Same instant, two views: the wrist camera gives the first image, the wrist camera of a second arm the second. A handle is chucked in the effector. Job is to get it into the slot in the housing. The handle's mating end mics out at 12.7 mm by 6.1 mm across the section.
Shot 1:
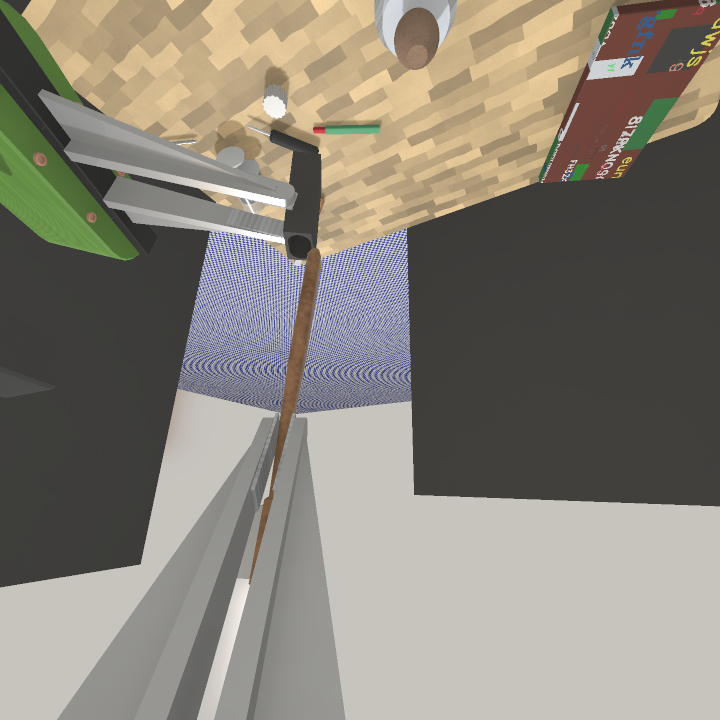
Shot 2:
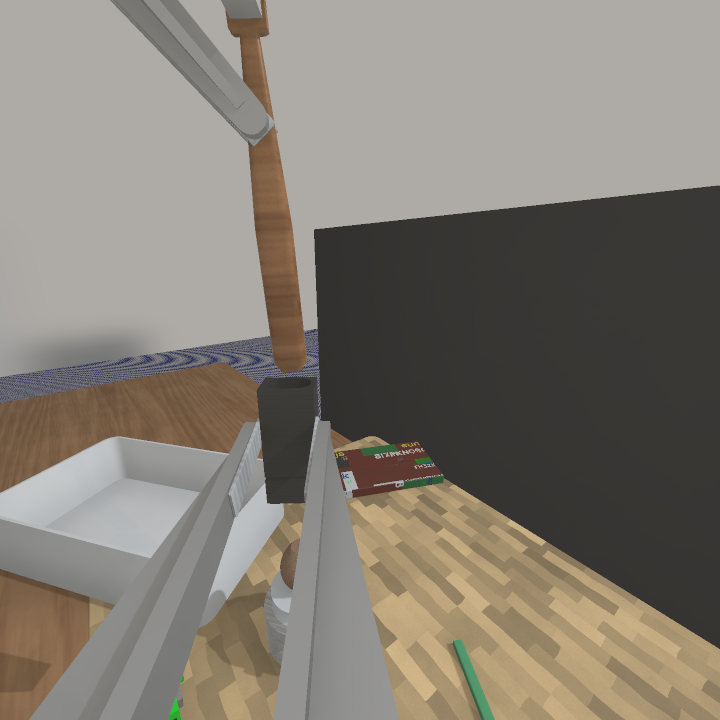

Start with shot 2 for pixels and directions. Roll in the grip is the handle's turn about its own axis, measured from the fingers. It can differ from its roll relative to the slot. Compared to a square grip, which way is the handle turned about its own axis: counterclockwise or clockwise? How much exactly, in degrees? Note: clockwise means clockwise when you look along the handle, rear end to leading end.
2° clockwise
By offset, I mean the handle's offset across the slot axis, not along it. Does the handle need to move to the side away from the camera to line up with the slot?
No
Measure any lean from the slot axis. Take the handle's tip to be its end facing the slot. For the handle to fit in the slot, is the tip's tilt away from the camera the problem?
Yes
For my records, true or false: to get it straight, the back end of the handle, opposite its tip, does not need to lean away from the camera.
False
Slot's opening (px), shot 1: (300, 247)
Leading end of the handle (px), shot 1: (315, 253)
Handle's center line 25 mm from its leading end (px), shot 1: (308, 298)
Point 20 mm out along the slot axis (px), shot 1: (296, 284)
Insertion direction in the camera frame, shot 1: [0.02, -0.94, 0.34]
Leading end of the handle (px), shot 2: (291, 370)
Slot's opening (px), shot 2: (288, 383)
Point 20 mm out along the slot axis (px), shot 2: (284, 331)
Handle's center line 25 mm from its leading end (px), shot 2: (284, 308)
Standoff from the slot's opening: 2 mm
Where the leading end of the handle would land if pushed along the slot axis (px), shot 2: (292, 376)
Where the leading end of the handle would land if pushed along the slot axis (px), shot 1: (316, 249)
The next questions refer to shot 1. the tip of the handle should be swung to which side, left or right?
left
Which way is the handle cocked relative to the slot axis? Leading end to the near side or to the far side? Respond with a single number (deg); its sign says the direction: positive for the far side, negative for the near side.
2
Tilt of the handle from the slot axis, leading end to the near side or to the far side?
Far side
